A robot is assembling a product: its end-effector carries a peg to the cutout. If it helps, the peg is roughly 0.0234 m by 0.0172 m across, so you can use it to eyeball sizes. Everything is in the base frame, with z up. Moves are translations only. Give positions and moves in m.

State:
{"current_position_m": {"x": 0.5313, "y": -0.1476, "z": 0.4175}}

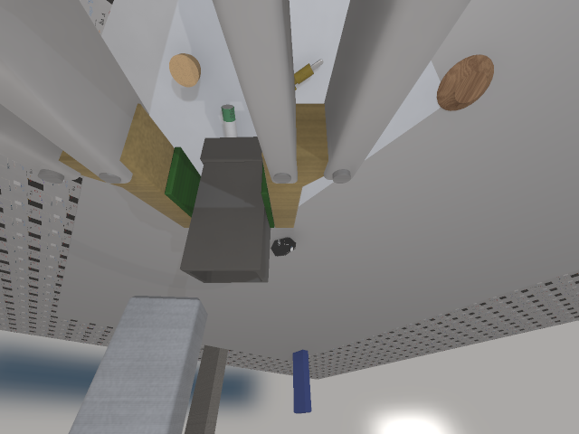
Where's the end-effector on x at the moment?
0.5313
